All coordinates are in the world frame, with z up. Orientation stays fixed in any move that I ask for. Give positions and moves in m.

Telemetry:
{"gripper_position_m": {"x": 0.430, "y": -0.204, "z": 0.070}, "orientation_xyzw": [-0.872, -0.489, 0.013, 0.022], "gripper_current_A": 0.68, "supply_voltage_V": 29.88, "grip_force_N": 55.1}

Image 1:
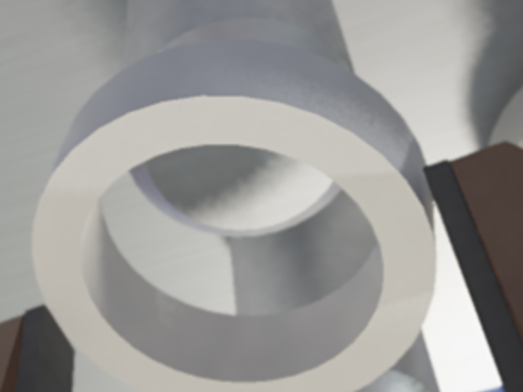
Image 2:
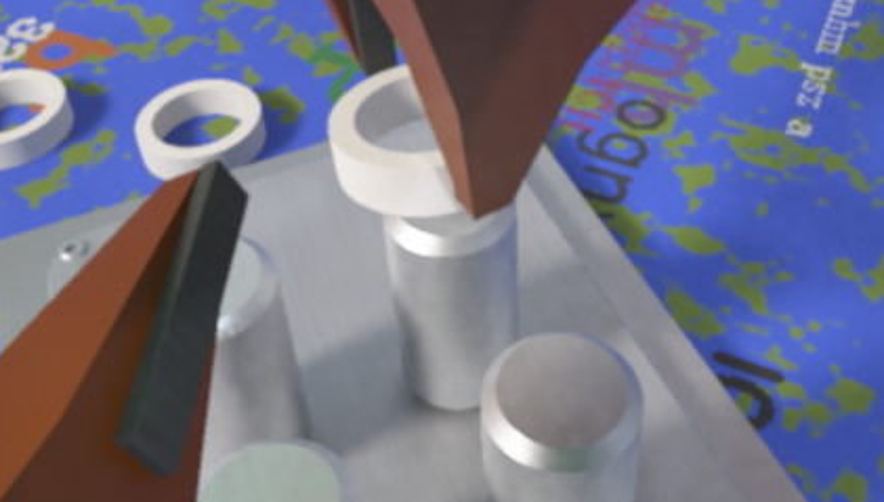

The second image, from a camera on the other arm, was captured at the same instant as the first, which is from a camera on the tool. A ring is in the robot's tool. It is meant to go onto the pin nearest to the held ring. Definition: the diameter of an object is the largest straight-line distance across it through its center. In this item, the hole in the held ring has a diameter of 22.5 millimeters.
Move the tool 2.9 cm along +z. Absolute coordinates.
{"x": 0.430, "y": -0.204, "z": 0.099}
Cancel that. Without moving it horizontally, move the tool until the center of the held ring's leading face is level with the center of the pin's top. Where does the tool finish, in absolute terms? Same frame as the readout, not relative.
{"x": 0.430, "y": -0.204, "z": 0.062}
